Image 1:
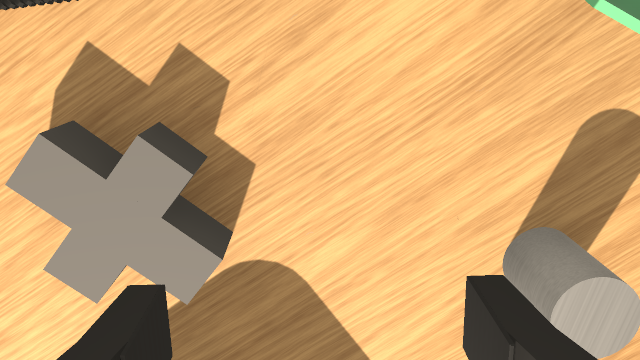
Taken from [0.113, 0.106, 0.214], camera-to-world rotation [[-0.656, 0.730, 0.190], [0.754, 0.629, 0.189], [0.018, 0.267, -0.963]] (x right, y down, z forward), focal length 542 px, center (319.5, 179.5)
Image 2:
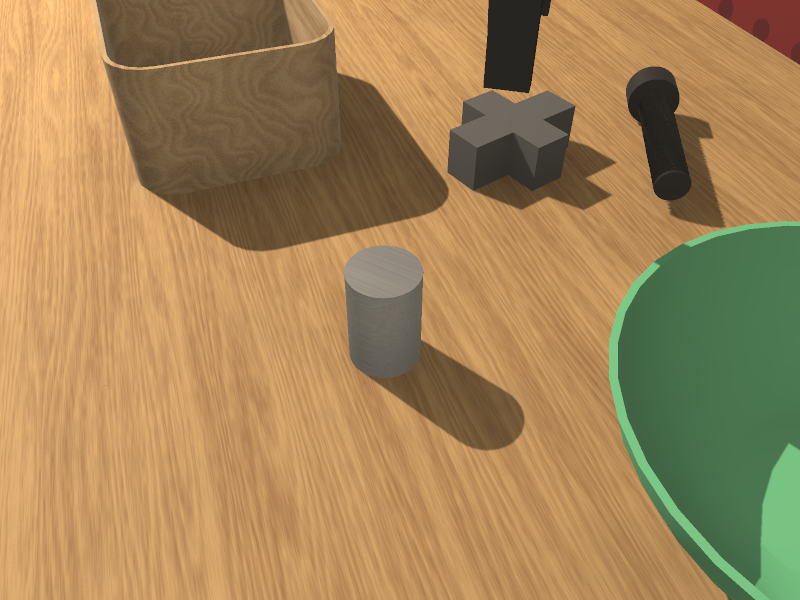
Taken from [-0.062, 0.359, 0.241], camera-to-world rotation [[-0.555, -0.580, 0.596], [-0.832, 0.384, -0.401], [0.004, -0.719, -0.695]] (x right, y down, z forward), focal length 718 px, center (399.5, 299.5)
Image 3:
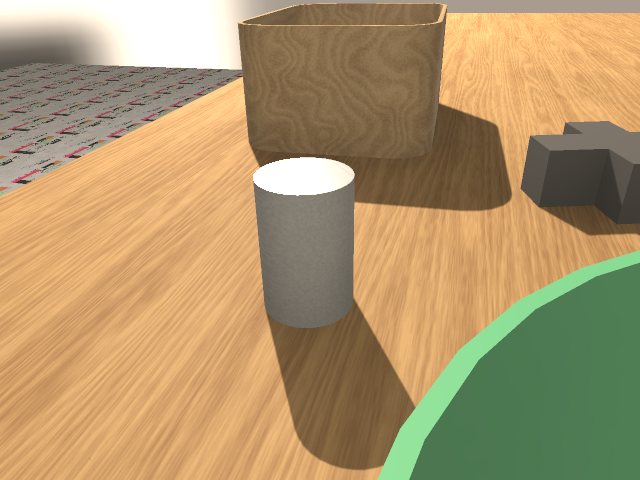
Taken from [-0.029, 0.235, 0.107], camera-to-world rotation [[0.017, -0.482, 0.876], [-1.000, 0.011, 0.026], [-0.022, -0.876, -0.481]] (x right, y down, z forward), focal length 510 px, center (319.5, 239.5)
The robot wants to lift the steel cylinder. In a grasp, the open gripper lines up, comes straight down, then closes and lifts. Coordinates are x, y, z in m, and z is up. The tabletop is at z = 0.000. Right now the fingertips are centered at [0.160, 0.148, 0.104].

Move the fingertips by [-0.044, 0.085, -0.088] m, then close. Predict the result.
It's held firmly, and lifts cleanly.
